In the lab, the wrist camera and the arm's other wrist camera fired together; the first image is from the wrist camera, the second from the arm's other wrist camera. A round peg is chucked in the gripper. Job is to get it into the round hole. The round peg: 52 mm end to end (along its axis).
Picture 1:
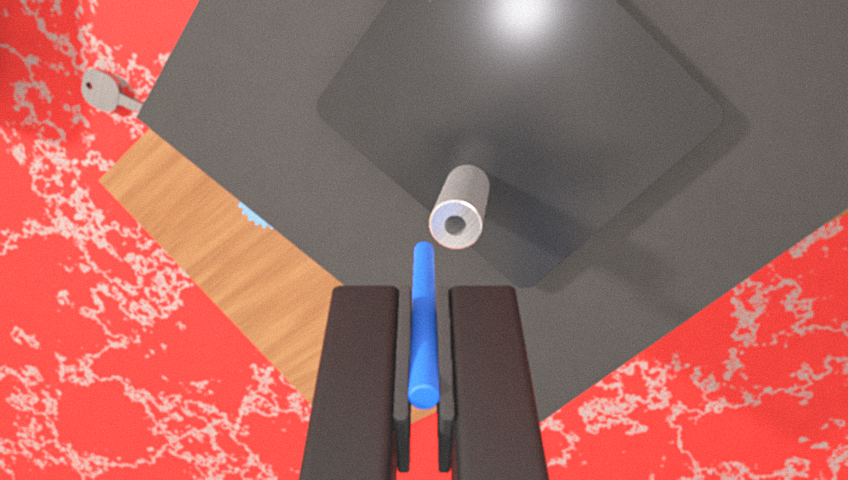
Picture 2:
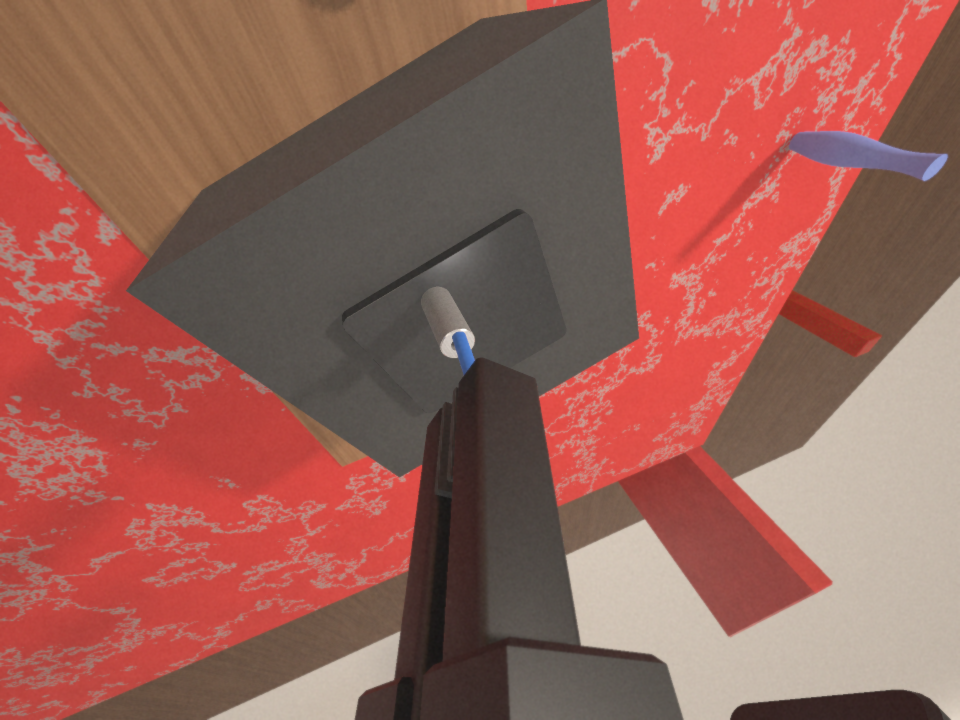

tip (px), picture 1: (424, 250)
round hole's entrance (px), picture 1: (455, 225)
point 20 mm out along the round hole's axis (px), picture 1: (443, 262)
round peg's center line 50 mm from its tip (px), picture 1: (424, 389)
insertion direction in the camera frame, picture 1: [0.17, -0.41, 0.90]
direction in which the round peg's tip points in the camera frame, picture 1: [0.00, -0.40, 0.92]
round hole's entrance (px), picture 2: (458, 344)
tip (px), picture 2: (458, 335)
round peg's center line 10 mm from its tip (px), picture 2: (466, 358)
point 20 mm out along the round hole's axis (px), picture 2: (477, 382)
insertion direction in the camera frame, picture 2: [-0.34, -0.61, 0.71]
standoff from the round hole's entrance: 5.2 mm
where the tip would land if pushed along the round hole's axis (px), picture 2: (454, 326)
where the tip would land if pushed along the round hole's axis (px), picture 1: (427, 241)
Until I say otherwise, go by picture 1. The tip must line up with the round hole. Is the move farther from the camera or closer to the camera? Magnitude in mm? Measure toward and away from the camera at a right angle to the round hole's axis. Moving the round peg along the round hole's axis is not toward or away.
closer, 6.5 mm
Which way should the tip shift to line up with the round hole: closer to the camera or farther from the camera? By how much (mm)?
closer, 6.5 mm
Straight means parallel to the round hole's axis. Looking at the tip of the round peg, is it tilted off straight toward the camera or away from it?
Away
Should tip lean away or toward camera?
toward
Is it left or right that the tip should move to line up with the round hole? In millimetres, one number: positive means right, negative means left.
5.1
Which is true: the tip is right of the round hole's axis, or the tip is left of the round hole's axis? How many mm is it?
left, 5.1 mm
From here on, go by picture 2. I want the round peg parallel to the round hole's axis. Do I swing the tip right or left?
left
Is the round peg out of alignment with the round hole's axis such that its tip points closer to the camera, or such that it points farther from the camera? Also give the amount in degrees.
closer, 7°
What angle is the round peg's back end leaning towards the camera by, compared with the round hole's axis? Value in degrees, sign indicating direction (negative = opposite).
-7
